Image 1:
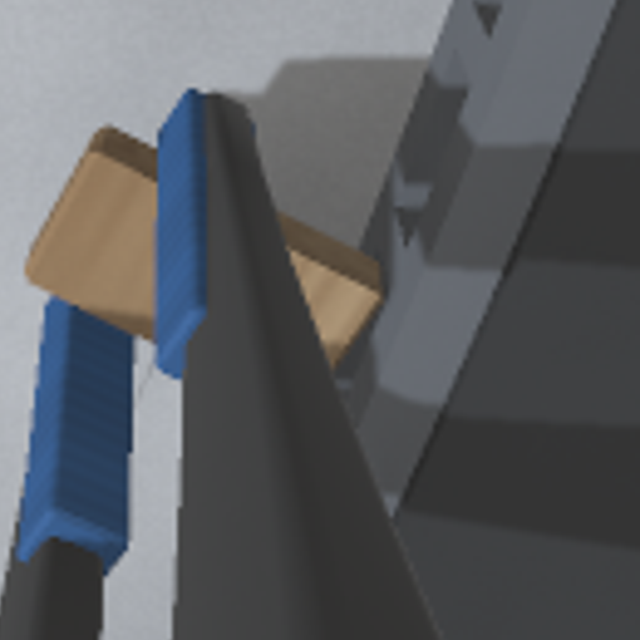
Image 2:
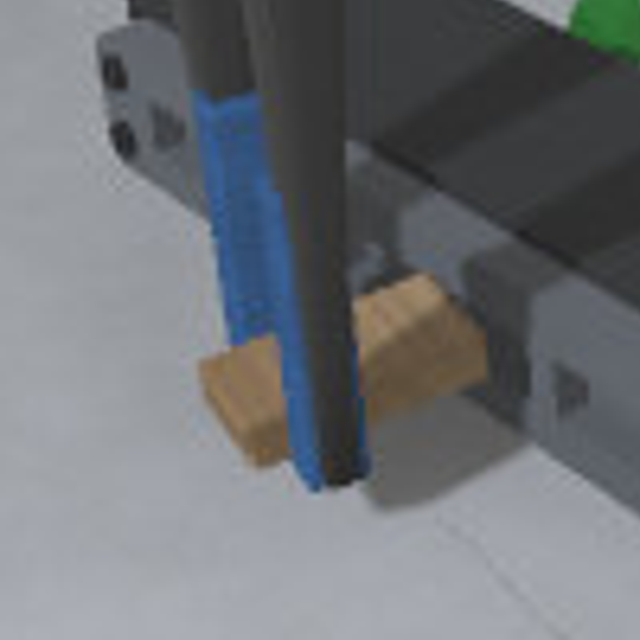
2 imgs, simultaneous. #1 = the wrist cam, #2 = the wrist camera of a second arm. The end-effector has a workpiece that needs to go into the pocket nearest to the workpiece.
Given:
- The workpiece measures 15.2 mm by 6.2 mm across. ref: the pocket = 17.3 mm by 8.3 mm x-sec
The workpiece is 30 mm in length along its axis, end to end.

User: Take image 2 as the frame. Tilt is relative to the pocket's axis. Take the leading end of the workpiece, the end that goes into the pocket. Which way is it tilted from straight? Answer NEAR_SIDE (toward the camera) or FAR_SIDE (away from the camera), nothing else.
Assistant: NEAR_SIDE
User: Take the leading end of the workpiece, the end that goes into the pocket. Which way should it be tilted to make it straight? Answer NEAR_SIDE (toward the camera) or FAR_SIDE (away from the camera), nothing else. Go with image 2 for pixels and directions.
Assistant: FAR_SIDE
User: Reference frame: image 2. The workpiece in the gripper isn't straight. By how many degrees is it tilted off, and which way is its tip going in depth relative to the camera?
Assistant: 13°, tip toward the camera
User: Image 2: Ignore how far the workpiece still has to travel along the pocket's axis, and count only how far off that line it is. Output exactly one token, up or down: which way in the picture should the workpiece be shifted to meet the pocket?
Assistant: down
